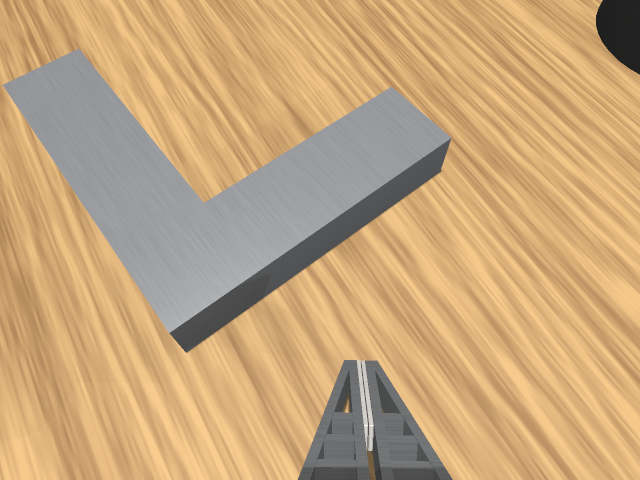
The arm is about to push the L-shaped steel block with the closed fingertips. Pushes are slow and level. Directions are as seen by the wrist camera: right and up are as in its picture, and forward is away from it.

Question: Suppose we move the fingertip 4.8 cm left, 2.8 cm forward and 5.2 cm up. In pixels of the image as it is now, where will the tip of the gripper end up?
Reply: (205, 188)

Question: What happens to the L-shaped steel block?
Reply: It slides along with almost no turn.
